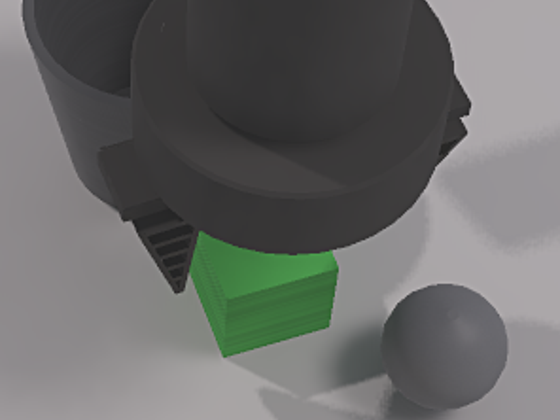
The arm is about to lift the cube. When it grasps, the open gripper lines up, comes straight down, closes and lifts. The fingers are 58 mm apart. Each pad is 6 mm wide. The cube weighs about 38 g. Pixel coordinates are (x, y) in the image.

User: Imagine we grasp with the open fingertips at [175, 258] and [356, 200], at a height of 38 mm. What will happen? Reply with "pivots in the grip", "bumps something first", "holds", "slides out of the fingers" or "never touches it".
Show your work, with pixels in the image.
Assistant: Way in: clear.
Between the pads: nothing. They close 4 mm short of it.
Answer: never touches it
